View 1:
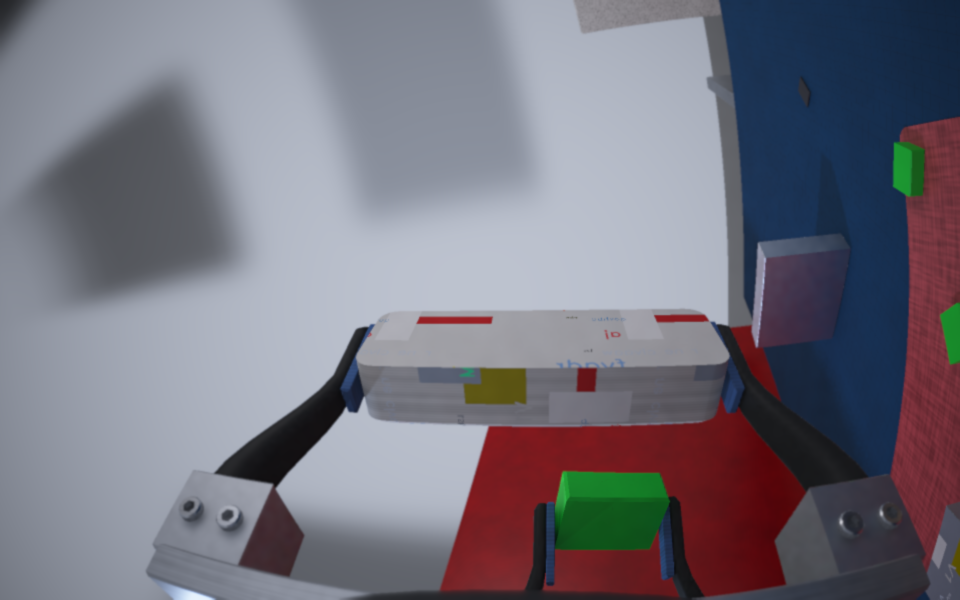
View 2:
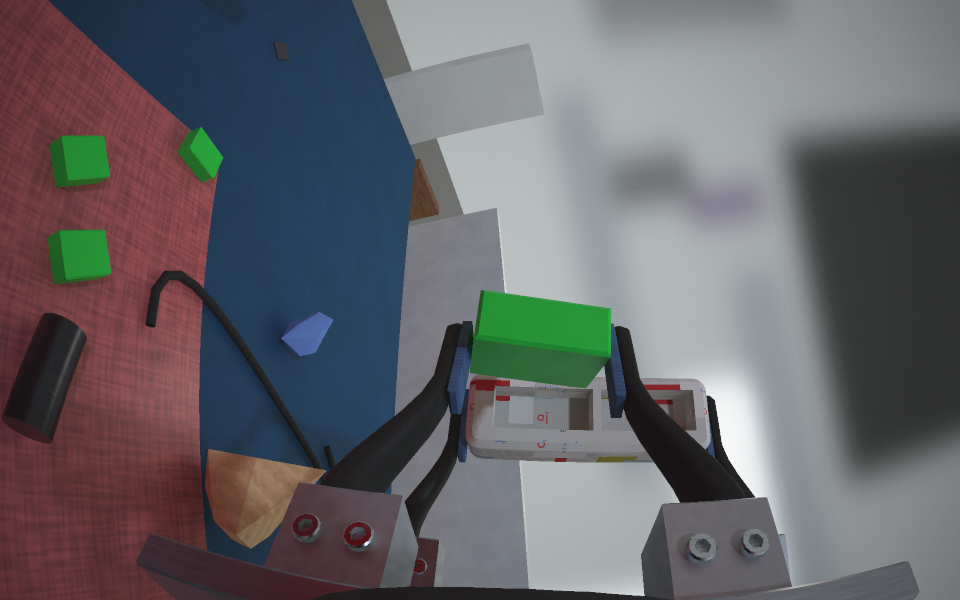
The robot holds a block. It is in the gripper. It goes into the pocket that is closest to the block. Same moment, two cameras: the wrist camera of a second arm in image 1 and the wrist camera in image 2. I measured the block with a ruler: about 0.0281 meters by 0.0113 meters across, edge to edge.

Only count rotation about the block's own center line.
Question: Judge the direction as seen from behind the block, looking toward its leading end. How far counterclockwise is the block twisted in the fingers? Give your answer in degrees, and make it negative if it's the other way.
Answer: -3
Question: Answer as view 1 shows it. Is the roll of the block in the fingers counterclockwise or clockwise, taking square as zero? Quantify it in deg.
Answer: Counterclockwise, 3°
